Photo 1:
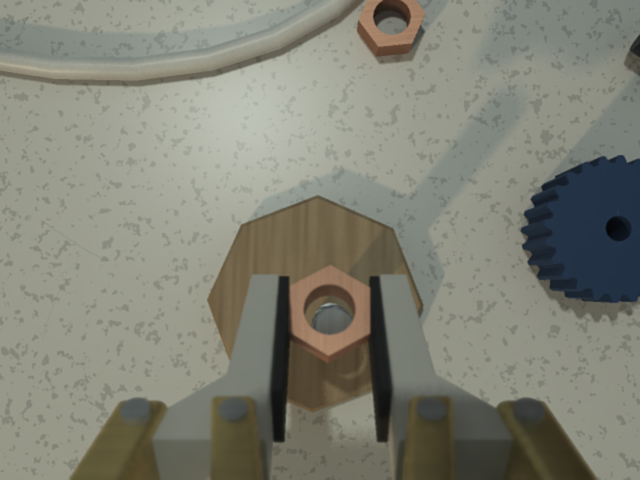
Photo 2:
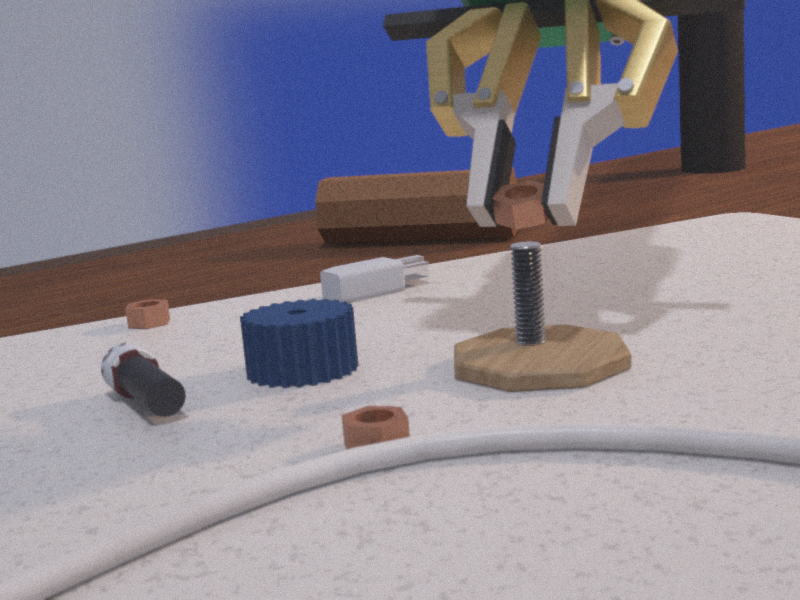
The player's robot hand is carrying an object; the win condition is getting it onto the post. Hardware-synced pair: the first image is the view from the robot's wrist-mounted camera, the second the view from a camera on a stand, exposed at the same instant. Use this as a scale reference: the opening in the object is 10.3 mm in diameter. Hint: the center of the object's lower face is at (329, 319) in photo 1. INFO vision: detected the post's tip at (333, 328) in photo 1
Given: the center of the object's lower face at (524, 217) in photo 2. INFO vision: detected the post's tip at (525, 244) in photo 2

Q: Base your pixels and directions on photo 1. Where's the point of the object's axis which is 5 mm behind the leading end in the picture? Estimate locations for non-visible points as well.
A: (329, 313)

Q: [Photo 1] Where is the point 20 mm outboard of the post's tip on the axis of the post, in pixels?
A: (335, 335)

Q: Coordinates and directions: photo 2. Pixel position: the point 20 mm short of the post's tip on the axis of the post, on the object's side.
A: (522, 181)

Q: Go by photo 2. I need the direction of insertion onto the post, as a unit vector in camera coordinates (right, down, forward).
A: [0.08, 0.97, 0.22]

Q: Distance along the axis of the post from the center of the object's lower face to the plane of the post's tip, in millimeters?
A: 9.1 mm

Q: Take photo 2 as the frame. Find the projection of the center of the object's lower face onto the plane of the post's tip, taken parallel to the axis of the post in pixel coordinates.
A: (526, 245)

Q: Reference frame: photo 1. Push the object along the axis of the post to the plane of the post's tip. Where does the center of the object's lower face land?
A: (328, 317)

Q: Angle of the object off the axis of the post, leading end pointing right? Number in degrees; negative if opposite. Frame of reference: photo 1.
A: 0

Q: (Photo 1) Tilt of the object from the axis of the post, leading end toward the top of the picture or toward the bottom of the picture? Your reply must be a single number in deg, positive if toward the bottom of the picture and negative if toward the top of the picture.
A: +17

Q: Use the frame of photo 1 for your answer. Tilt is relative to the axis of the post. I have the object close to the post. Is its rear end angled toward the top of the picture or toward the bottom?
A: Top

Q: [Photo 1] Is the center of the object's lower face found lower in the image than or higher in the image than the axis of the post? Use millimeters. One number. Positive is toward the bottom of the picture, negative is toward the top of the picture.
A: -2.5

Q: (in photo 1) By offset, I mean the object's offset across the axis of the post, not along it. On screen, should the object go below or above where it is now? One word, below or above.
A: below

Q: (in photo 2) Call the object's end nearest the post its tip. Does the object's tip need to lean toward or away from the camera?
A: It needs to lean toward the camera.

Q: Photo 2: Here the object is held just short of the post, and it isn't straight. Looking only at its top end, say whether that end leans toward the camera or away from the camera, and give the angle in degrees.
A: Toward the camera, 16°
